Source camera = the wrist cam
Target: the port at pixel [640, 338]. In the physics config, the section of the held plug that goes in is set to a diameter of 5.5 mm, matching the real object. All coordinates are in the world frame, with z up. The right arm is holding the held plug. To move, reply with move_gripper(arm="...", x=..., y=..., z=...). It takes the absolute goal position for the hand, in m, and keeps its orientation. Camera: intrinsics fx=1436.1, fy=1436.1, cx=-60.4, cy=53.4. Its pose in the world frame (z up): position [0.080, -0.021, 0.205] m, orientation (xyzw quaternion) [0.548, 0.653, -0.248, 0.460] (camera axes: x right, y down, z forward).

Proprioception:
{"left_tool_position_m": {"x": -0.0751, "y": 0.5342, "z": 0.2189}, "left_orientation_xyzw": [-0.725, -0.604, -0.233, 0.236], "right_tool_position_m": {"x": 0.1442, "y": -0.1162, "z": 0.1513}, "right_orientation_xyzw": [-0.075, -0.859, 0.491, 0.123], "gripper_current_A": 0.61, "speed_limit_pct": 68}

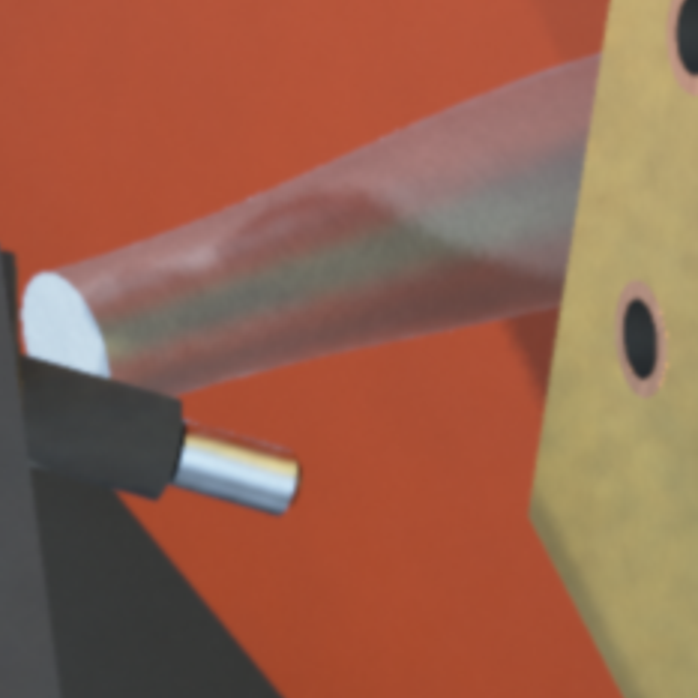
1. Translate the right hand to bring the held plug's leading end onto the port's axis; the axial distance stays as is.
move_gripper(arm="right", x=0.1249, y=-0.1087, z=0.1556)
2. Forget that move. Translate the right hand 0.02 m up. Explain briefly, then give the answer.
Now at {"x": 0.1442, "y": -0.1162, "z": 0.1513}
Move by {"x": 0.0000, "y": 0.0000, "z": 0.0200}
x: 0.1442 + 0.0000 = 0.1442
y: -0.1162 + 0.0000 = -0.1162
z: 0.1513 + 0.0200 = 0.1713
Answer: move_gripper(arm="right", x=0.1442, y=-0.1162, z=0.1713)
